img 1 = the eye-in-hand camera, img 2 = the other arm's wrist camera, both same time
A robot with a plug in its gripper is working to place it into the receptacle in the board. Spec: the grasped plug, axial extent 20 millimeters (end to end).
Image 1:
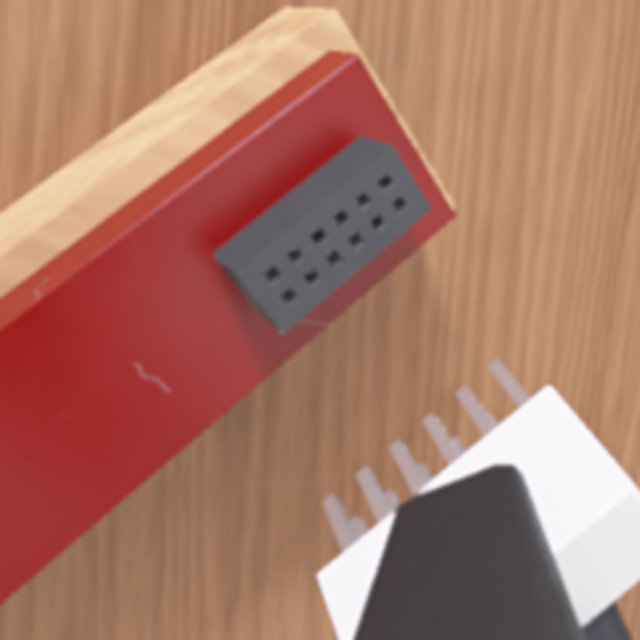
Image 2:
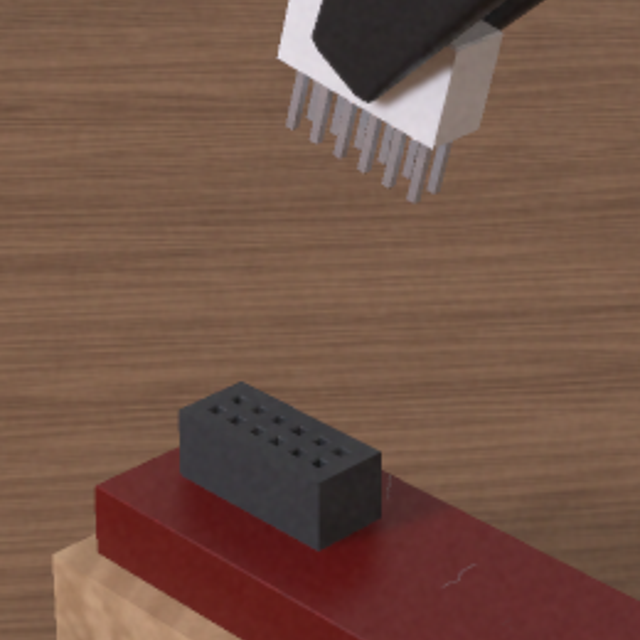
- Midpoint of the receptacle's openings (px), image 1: (338, 239)
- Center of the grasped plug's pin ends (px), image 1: (425, 445)
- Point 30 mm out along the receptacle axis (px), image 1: (469, 310)
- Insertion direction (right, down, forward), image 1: [-0.49, -0.22, 0.84]
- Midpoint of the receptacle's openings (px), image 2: (278, 430)
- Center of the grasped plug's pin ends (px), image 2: (362, 158)
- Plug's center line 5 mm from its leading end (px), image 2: (371, 118)
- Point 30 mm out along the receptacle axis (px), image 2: (275, 195)
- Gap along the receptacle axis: 0.038 m
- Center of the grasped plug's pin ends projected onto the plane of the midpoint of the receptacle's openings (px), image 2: (361, 460)
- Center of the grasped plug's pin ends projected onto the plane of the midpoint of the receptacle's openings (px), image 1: (271, 315)

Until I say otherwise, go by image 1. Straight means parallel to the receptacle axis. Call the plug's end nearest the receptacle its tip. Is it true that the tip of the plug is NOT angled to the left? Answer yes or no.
yes

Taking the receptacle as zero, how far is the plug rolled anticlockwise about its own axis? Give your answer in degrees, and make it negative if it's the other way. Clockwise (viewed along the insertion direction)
+6

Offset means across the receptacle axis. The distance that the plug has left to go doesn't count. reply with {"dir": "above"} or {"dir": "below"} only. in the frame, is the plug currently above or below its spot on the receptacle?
{"dir": "below"}

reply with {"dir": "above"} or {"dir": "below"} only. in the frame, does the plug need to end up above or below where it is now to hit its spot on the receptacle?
{"dir": "above"}

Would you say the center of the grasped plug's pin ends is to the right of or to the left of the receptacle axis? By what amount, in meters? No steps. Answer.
0.009 m left

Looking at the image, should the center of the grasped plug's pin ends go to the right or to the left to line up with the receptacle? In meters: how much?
0.009 m right

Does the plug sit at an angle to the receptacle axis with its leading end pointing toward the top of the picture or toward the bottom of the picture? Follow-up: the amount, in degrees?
10° up

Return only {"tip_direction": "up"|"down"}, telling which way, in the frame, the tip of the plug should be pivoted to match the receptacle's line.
{"tip_direction": "down"}

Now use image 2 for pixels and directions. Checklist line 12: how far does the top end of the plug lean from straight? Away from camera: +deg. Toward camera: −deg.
-7°

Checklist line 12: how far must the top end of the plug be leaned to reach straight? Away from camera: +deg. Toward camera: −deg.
7°

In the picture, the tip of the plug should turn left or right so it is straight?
right

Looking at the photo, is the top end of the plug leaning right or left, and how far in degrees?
Right, 11°
